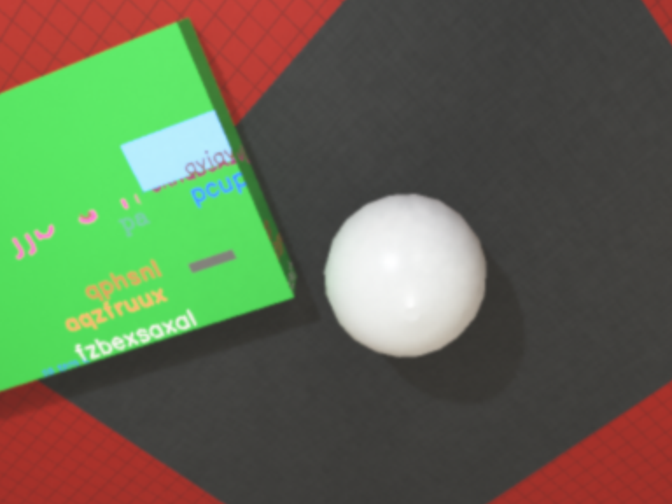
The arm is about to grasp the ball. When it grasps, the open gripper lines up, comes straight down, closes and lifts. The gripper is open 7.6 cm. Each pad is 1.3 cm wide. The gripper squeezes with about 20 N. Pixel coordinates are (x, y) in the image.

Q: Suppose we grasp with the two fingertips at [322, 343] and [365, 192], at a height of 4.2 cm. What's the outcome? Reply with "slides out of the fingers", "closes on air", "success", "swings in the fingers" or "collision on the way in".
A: slides out of the fingers
